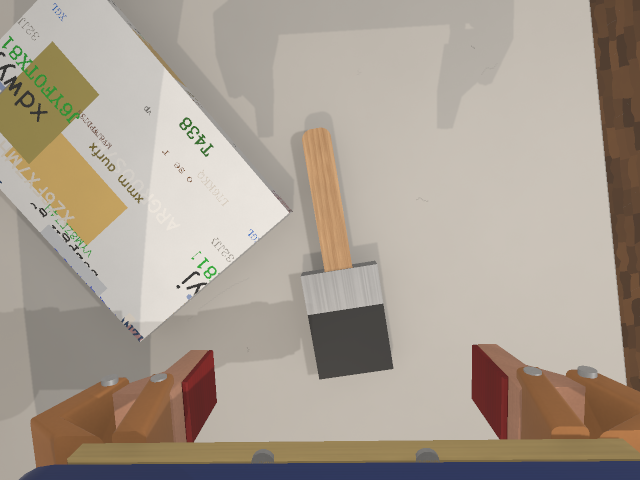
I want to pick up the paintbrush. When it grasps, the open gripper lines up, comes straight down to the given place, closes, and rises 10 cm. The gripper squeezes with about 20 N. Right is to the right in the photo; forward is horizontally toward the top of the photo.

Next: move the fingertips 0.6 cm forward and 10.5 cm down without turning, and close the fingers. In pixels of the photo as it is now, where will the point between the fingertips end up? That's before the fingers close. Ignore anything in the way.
(338, 288)

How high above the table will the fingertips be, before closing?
1.0 cm

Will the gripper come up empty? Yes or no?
No
